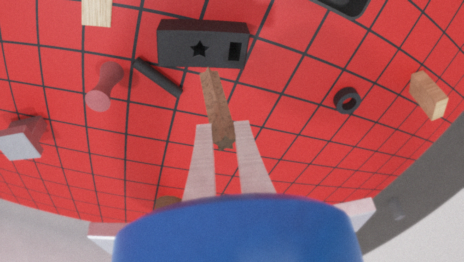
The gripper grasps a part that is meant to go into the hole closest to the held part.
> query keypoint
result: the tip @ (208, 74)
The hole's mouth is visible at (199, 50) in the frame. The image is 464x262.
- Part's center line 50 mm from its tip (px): (223, 136)
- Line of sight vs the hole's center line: 27 deg
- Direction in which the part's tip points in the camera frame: [-0.20, -0.71, 0.67]
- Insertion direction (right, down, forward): [-0.09, -0.72, 0.69]
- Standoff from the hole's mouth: 32.9 mm
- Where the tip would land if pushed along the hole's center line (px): (208, 49)
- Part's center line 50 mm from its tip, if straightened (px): (210, 137)
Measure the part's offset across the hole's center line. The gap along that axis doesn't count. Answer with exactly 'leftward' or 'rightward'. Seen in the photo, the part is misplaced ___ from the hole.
rightward
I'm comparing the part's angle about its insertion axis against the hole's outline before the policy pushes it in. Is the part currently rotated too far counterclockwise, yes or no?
Yes.
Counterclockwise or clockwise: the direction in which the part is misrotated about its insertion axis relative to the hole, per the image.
counterclockwise
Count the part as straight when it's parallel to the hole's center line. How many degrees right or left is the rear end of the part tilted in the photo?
7° right.
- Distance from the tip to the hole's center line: 6.0 mm
